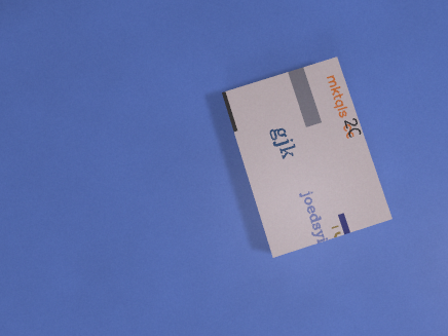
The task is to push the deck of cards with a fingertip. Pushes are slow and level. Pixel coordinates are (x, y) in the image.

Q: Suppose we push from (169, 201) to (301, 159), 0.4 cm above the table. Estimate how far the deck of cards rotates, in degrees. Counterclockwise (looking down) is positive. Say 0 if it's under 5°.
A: 0
